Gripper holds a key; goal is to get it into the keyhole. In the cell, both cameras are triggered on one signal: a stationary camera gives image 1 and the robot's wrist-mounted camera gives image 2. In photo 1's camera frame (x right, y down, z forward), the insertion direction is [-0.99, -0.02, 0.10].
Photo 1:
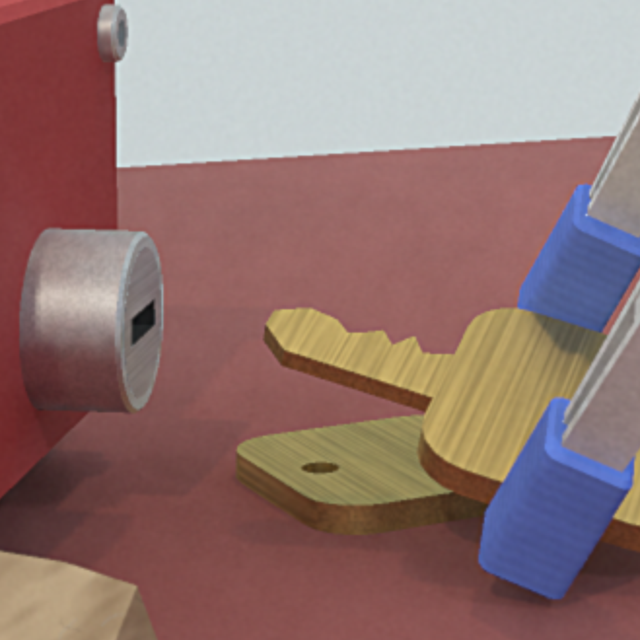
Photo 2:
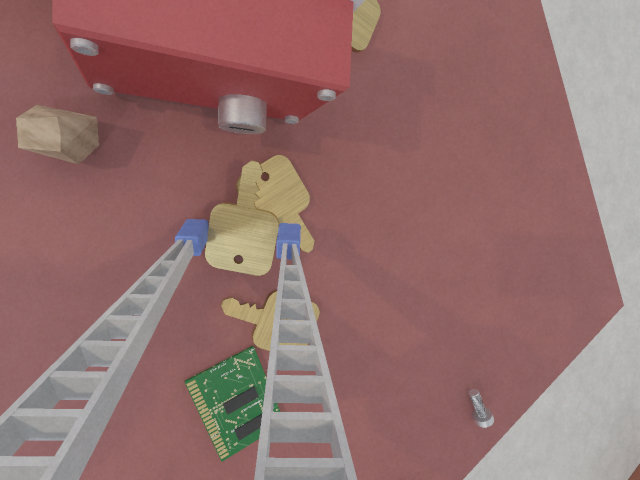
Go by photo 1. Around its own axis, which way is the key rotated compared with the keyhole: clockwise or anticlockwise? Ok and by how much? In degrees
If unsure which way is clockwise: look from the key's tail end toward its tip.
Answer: Anticlockwise, 21°
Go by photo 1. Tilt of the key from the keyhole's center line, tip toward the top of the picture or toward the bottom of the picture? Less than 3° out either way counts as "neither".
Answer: Up
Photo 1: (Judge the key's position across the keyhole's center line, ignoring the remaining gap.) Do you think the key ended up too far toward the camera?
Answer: No
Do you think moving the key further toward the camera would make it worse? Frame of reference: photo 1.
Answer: No
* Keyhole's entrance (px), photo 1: (142, 322)
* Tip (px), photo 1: (268, 325)
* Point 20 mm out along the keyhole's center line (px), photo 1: (348, 329)
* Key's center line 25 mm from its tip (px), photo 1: (510, 402)
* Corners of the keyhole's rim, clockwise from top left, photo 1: (130, 319), (154, 298), (154, 325), (130, 347)
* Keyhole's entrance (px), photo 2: (242, 128)
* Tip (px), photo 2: (255, 161)
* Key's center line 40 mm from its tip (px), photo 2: (239, 258)
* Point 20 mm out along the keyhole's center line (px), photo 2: (240, 183)
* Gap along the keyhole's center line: 11 mm
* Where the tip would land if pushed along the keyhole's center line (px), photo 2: (256, 131)
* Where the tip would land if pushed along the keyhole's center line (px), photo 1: (157, 321)
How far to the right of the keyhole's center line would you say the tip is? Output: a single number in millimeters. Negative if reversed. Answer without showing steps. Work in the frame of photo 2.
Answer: +5
